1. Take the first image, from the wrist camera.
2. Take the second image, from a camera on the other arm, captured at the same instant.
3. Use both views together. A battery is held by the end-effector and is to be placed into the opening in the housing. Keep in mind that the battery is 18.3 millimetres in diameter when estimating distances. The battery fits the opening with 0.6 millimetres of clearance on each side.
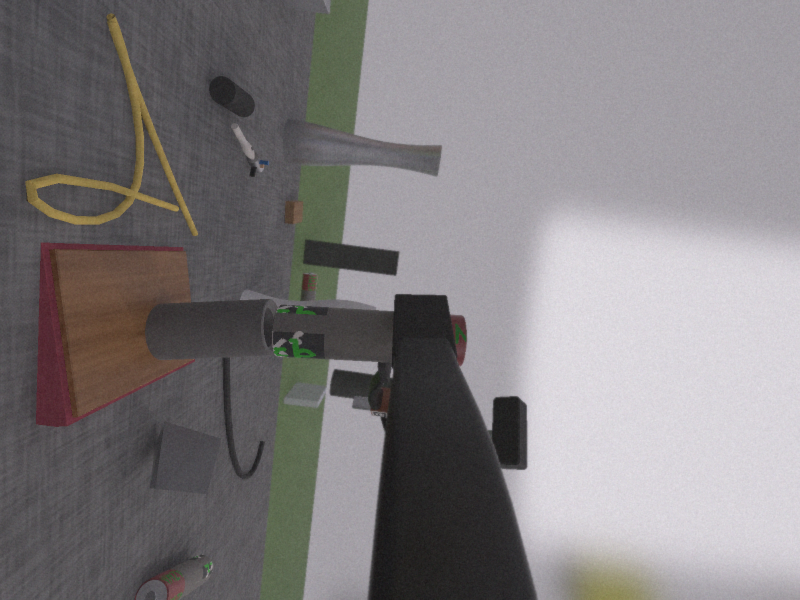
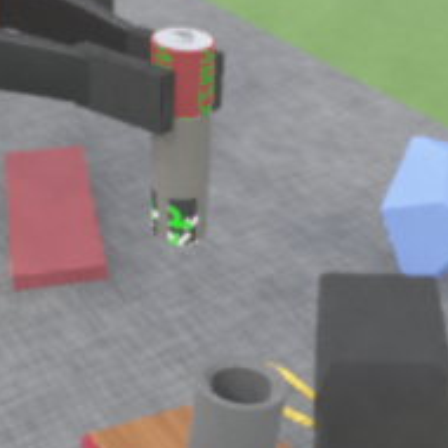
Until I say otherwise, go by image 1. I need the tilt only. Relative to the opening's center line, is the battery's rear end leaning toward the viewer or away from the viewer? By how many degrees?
4 degrees away

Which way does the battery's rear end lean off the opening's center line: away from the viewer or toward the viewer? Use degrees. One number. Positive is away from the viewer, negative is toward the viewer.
4

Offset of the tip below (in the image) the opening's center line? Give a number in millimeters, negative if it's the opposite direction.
1

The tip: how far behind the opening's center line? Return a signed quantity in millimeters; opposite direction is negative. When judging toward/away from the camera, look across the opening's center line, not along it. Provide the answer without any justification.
-57

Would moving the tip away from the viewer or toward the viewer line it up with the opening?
away

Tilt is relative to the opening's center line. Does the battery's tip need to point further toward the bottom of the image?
Yes

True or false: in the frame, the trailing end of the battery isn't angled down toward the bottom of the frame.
False
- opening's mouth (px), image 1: (272, 327)
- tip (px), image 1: (278, 330)
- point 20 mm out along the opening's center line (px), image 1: (312, 325)
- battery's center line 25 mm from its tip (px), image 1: (349, 334)
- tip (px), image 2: (179, 230)
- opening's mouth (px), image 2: (242, 380)
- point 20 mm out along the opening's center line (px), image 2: (251, 324)
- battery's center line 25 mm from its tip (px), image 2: (180, 163)
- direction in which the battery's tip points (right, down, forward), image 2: [-0.12, 0.78, 0.61]
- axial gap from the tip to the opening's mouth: 21 mm
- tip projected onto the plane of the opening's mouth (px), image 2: (173, 286)
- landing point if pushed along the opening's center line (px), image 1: (217, 332)

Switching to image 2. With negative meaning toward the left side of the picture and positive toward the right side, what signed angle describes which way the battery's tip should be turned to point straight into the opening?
-4°

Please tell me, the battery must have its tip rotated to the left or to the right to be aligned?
To the left.
